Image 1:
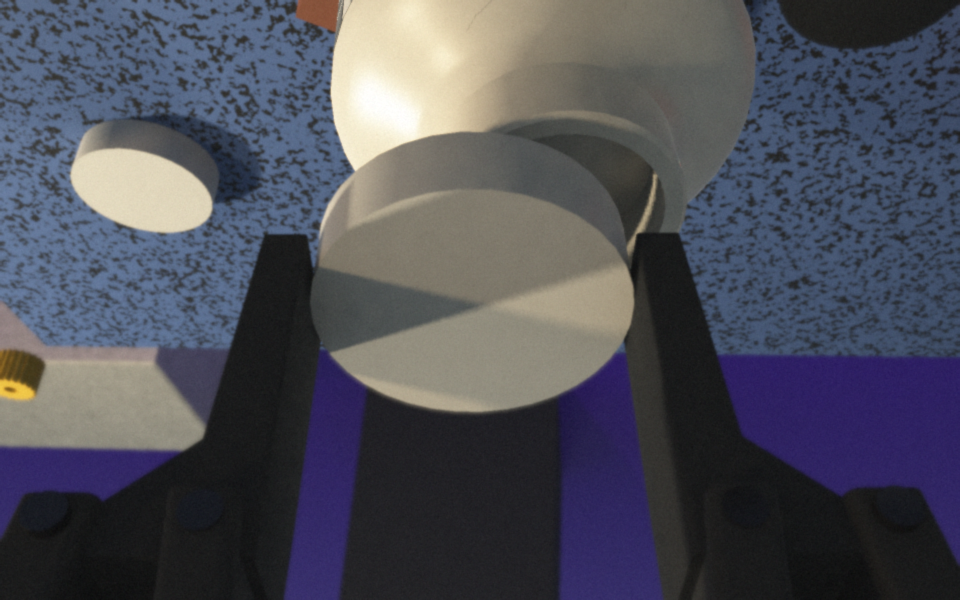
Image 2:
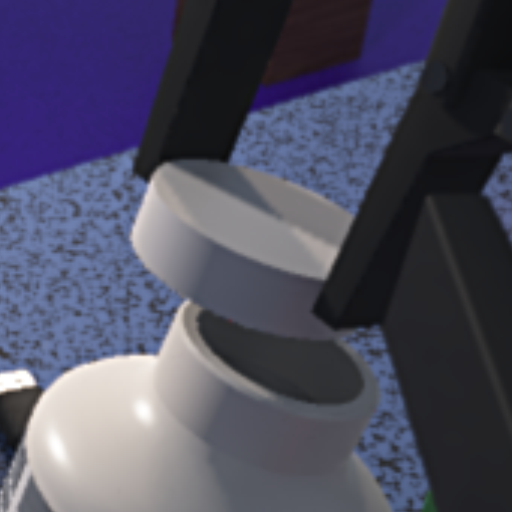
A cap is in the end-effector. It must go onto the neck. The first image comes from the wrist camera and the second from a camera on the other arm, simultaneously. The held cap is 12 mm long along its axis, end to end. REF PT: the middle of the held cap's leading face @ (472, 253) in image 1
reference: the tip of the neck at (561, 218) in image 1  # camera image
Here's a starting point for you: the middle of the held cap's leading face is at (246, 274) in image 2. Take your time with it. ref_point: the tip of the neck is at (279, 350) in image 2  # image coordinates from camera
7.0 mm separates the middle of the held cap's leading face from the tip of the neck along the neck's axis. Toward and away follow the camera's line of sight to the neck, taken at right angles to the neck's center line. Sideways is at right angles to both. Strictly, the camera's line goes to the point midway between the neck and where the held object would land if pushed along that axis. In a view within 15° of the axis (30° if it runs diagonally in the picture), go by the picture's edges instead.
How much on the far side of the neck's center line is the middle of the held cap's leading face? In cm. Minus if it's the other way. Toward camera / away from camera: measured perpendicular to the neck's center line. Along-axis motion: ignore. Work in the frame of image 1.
-0.15
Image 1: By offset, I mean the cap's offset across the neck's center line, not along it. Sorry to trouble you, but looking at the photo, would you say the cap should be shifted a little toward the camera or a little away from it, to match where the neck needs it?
away
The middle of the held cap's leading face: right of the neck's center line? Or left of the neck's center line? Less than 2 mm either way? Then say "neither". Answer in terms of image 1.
Left
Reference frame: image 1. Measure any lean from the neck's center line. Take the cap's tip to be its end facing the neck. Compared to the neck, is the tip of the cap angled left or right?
Right.
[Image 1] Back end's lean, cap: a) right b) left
b
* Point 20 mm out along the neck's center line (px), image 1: (576, 319)
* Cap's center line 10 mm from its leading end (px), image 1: (472, 305)
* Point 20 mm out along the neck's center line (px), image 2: (328, 252)
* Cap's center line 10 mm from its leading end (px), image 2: (267, 224)
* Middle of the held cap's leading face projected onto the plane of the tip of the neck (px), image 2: (231, 307)
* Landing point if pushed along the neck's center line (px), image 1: (470, 221)
